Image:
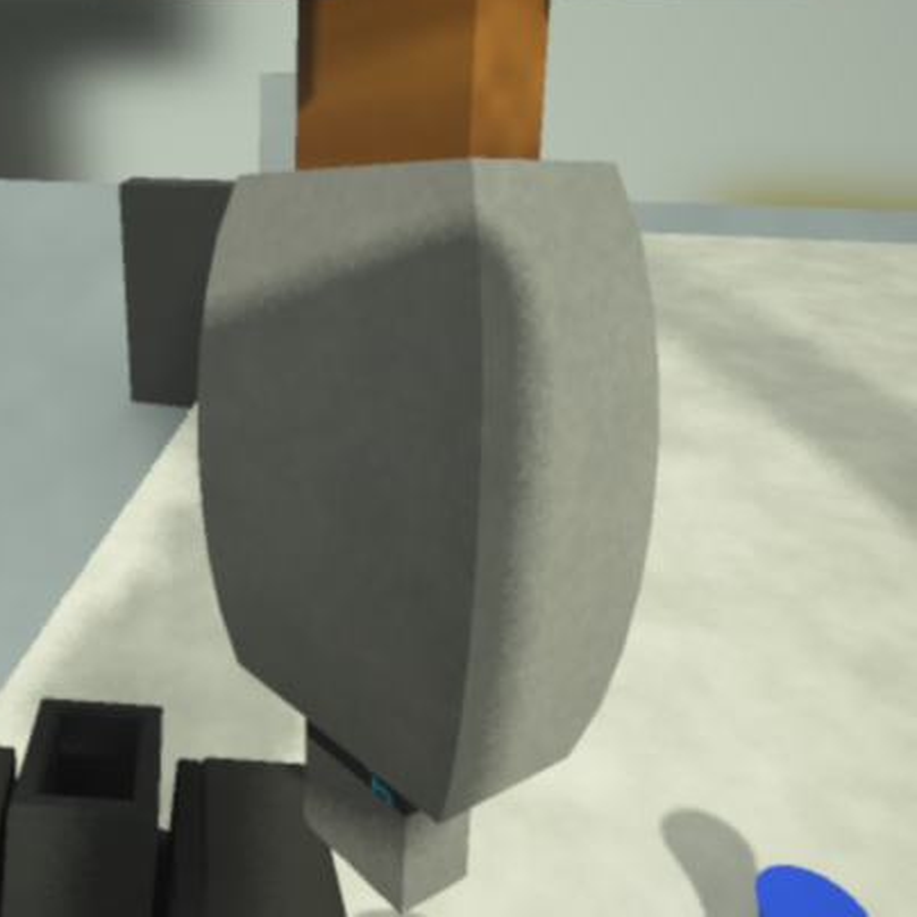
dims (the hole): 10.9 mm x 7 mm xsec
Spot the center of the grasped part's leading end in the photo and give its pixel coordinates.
(381, 851)
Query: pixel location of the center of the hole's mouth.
(94, 749)
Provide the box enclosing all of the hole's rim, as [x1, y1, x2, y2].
[39, 708, 140, 796]
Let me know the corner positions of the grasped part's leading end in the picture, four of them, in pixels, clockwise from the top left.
(307, 825), (366, 797), (462, 879), (400, 915)
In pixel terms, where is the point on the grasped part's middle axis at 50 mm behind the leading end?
(409, 75)
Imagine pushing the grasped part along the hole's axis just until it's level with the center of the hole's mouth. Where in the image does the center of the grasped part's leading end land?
(378, 875)
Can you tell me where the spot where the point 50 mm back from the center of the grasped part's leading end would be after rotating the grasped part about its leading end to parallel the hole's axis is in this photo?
(486, 81)
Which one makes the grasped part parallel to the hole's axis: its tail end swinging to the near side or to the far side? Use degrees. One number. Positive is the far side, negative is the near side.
2
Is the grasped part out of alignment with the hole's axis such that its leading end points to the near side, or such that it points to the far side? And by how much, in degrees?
far side, 2 deg
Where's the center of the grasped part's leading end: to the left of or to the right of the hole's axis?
right
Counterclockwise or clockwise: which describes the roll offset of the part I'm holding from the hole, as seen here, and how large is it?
Counterclockwise, 30°.
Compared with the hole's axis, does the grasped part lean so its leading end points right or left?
right
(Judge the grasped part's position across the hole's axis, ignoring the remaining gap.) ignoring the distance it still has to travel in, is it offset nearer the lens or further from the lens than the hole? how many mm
nearer the lens, 9.3 mm
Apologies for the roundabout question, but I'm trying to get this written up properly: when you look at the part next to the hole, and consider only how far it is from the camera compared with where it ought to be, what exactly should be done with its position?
Move it farther from the camera
